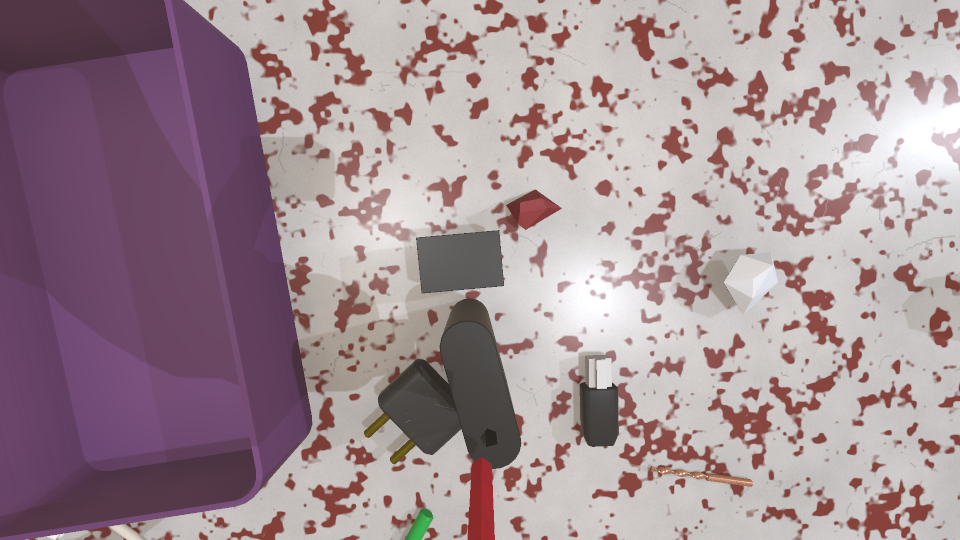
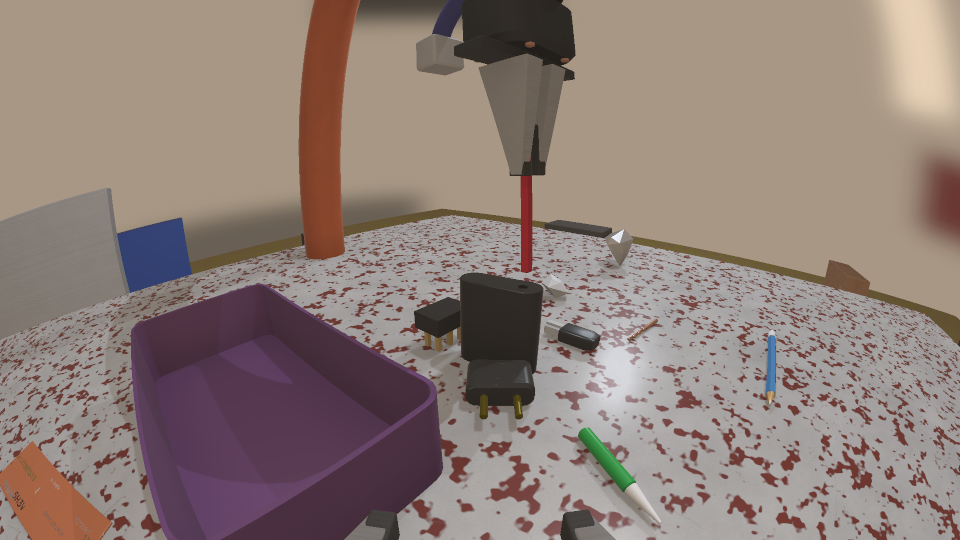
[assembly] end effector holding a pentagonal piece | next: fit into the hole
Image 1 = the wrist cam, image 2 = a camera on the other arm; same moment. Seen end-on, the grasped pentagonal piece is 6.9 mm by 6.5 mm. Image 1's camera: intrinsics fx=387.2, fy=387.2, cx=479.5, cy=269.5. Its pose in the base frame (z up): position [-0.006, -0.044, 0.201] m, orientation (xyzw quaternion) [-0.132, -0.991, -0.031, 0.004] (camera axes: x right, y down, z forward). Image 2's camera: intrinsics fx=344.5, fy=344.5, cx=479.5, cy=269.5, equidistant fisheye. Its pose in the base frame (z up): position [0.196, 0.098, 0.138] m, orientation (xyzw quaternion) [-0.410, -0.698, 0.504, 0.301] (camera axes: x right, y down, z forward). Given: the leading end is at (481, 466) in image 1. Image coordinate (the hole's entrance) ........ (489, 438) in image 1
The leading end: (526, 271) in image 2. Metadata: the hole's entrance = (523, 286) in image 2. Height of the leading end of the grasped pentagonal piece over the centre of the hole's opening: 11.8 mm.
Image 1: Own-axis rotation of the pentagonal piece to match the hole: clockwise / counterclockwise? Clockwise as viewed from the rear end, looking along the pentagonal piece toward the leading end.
counterclockwise
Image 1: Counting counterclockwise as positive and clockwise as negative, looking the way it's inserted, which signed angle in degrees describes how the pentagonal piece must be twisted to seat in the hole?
15.2°
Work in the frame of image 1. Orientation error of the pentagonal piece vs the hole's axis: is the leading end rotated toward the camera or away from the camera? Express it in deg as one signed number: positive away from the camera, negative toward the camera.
2.0
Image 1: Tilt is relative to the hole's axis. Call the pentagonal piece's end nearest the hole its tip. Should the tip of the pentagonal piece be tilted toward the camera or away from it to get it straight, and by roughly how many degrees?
Toward the camera, 2.0°
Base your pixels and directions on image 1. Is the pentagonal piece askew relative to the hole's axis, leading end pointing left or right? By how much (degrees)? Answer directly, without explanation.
right, 1.4°
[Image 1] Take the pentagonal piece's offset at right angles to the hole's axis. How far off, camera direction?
3.9 mm too far from the camera.
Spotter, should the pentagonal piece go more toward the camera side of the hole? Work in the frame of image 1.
Yes
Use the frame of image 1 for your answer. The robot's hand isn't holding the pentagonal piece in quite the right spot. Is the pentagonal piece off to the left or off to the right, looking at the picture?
It's off to the left.
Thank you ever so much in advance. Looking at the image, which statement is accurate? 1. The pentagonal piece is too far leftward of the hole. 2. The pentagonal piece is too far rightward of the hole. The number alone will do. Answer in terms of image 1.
1
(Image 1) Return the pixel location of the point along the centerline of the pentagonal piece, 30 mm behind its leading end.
(481, 526)
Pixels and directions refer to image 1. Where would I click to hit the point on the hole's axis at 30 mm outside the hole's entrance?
(494, 487)
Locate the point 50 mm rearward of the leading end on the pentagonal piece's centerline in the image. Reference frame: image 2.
(525, 187)
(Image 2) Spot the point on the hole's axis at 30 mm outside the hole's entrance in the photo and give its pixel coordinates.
(525, 240)
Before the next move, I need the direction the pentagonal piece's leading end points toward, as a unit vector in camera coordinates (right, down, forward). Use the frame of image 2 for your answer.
[0.04, 0.95, 0.31]
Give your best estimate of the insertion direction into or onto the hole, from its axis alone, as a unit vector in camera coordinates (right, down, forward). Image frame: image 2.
[-0.01, 0.95, 0.31]
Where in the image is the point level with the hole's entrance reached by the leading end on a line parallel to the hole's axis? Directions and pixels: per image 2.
(525, 289)
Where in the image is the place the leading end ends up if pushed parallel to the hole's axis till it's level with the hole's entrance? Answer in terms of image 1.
(481, 448)
